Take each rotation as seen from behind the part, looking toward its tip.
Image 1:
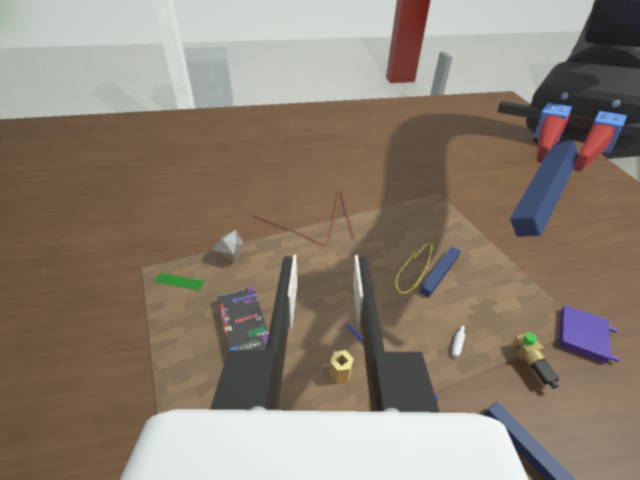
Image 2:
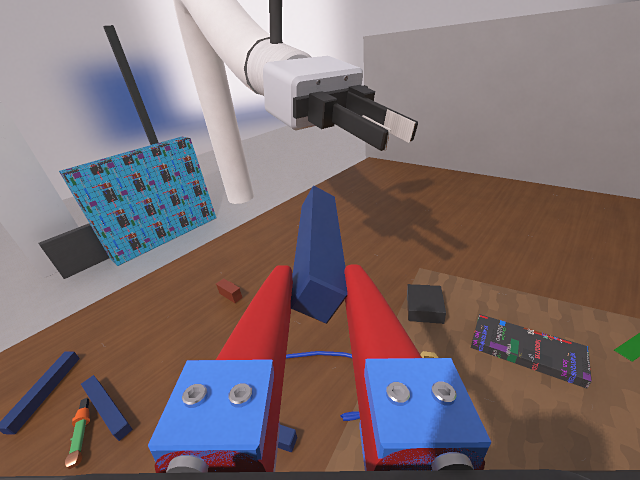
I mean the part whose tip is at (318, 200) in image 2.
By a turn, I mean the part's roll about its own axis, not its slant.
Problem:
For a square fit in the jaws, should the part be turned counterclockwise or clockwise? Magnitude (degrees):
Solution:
counterclockwise, 29°
